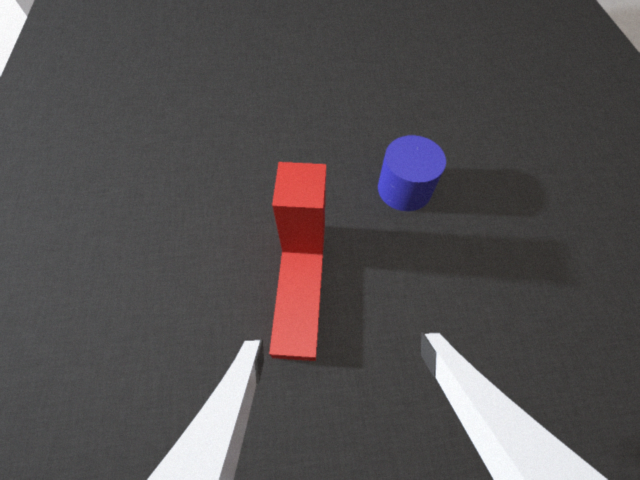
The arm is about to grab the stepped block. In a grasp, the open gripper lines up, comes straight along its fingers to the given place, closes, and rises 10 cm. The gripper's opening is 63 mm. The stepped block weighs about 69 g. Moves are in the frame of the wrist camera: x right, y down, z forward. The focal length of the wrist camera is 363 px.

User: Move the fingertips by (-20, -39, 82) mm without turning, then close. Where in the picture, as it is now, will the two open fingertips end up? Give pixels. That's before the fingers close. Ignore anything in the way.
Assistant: (252, 247) and (353, 243)

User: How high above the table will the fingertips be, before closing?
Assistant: 27 mm

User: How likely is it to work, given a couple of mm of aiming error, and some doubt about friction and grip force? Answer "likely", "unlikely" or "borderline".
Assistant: borderline
